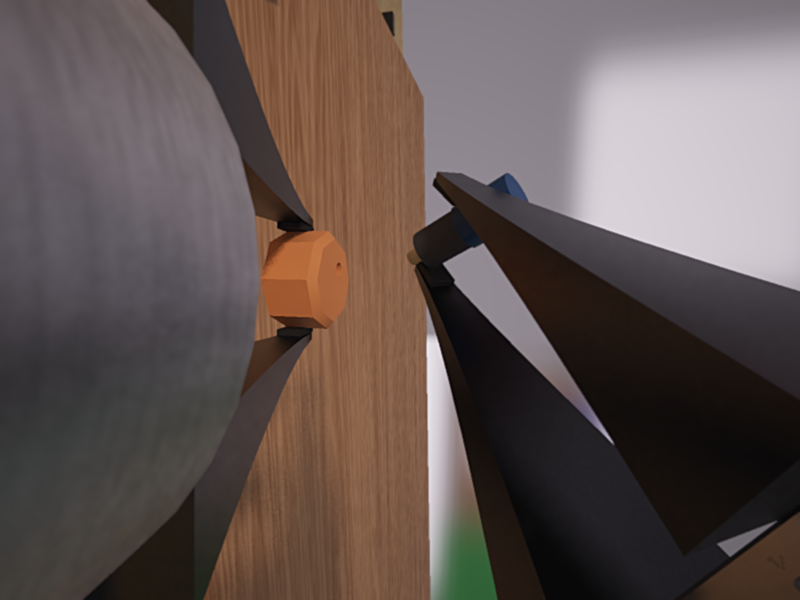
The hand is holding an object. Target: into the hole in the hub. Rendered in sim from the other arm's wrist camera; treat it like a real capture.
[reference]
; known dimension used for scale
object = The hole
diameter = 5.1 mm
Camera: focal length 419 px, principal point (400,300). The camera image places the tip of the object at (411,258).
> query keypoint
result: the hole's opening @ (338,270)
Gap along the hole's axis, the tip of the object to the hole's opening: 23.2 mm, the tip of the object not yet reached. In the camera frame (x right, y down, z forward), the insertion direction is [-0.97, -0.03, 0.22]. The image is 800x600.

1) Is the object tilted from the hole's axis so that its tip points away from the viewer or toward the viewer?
away
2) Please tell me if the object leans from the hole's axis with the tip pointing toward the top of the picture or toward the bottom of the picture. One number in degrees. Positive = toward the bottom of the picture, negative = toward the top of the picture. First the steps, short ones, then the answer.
Tip at (411,258)
30 mm back along its center line: (495,208)
If it were straight, that would be at (512,259)
The difference has a component of 48.1 px toward the top of the picture
At about 3.64 px/mm, that's 48.1 / 3.64 = 13.2 mm
Its tail end leans asin(13.2 / 30) = 26° that way, so its tip points toward the bottom of the picture
Answer: 26
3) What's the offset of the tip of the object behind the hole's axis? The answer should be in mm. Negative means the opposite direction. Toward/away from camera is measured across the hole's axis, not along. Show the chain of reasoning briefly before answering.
Tip at (411,258), hole at (338,270)
Gap along the axis ≈ 23.2 mm
Pushed straight in, it lands at (339,258)
Its miss has a component of 0.9 px away from the viewer
Scale that way ≈ 1.15 px/mm
Offset = 0.9 / 1.15 = 0.8 mm
Answer: 0.8
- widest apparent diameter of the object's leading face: 15 px
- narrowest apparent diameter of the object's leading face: 7 px
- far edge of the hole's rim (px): (341,270)
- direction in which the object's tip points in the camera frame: [-0.73, 0.39, 0.56]
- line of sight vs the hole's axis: 69°
